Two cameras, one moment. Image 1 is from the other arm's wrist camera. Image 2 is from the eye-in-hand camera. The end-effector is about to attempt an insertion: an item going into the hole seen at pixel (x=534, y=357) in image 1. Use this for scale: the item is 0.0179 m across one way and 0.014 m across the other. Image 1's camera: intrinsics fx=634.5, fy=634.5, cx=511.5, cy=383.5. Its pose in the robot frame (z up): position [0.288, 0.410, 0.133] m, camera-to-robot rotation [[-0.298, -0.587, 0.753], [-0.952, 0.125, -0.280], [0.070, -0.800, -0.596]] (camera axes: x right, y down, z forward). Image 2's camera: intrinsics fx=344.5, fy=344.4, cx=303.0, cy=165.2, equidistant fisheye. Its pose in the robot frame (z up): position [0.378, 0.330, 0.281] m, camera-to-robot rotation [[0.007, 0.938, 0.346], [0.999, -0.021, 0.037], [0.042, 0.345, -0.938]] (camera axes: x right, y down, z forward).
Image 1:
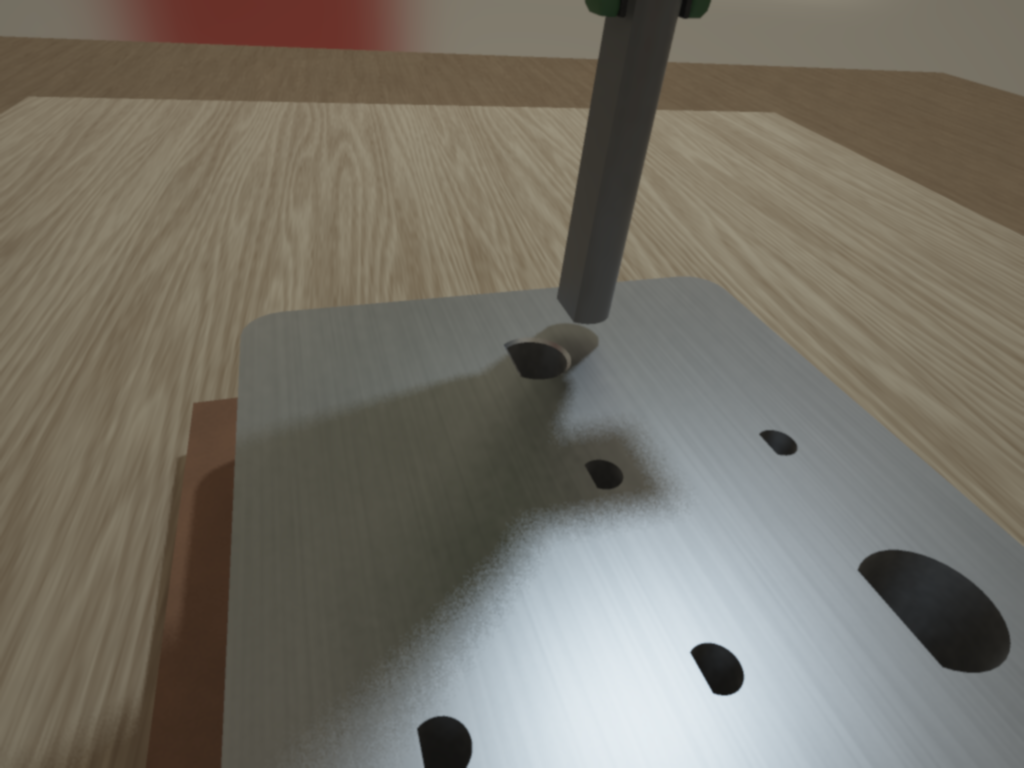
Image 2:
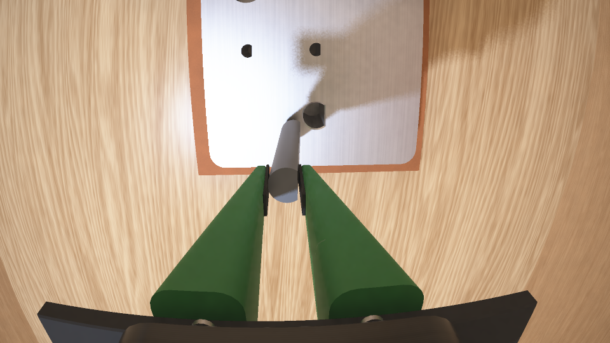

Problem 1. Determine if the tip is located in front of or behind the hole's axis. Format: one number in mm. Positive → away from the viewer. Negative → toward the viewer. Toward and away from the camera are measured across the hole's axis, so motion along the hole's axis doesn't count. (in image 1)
+16.1

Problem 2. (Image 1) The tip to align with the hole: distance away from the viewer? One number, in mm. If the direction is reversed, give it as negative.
-16.1

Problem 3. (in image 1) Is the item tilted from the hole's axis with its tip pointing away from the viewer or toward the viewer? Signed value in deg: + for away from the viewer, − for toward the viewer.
-1.4

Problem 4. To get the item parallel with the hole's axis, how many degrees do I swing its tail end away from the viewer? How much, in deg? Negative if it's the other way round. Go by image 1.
-1.4

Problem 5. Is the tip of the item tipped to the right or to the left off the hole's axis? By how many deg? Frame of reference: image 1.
Left, 2.3°

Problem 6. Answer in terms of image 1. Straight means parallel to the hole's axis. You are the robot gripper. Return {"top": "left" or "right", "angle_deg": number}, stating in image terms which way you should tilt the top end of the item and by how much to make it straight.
{"top": "left", "angle_deg": 2.3}
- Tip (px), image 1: (580, 309)
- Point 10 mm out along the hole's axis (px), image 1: (537, 328)
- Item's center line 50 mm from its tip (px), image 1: (614, 140)
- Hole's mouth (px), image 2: (316, 115)
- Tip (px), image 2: (293, 131)
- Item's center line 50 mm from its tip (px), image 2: (290, 153)
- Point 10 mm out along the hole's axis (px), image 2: (317, 118)
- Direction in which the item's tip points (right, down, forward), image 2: [0.00, -0.35, 0.94]
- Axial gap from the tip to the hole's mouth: 8.9 mm
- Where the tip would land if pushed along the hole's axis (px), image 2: (293, 128)
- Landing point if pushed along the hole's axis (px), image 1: (576, 334)
